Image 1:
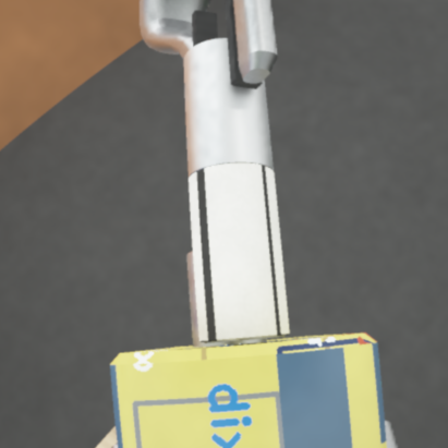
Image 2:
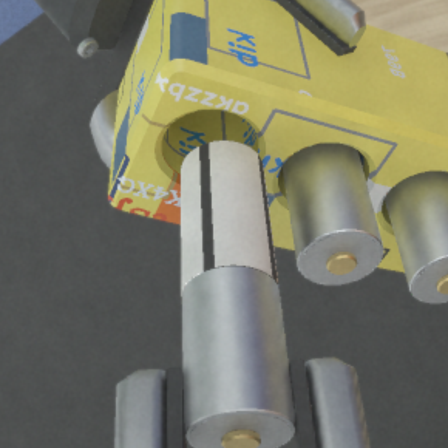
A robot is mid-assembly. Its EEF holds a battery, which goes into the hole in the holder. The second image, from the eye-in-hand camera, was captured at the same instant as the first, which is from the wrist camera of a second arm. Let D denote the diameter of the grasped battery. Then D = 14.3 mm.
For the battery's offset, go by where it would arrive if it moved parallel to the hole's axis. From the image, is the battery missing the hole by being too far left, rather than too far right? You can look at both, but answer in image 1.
No
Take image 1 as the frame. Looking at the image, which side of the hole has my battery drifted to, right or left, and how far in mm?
Right, 2.8 mm
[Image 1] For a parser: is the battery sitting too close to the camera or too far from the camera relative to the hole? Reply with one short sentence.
It is too far from the camera.
